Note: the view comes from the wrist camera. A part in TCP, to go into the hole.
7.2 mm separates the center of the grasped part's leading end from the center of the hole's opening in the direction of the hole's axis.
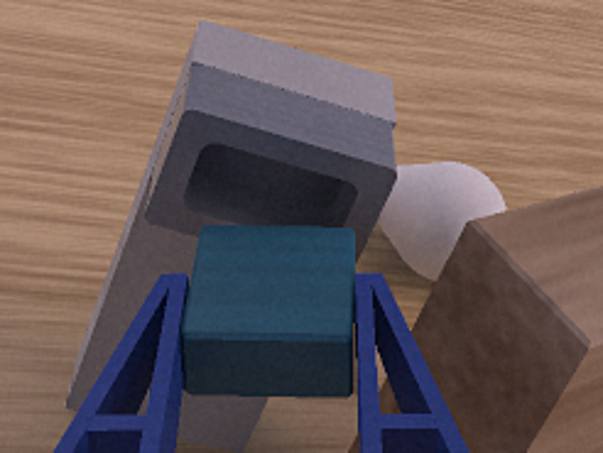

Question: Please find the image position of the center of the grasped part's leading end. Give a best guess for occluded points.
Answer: (278, 253)
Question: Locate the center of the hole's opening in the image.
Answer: (269, 196)
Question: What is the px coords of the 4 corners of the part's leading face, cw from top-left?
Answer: (204, 225), (350, 228), (350, 280), (207, 277)
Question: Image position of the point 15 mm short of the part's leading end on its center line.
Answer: (270, 337)
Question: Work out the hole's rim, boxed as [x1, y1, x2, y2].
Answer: [178, 139, 362, 251]
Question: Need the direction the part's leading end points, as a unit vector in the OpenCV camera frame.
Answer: [0.03, -0.41, 0.91]
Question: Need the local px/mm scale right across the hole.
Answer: 7.4
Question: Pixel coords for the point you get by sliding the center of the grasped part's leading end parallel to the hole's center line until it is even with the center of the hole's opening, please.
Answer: (280, 217)
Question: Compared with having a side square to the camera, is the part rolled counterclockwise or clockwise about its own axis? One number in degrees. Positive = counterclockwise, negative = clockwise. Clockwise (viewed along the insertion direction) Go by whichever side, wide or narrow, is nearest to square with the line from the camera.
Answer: +5.7
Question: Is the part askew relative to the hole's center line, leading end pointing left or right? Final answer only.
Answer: right
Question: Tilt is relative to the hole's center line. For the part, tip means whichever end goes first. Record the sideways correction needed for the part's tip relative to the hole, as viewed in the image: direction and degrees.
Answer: Left, 2.0°
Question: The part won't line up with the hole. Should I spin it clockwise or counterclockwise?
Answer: Spin it 20.2° clockwise.
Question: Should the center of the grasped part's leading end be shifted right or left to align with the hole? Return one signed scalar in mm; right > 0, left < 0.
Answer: -1.5
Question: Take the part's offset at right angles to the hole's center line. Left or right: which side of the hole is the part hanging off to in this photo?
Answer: right
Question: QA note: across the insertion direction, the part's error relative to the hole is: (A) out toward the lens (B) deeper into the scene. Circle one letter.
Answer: B
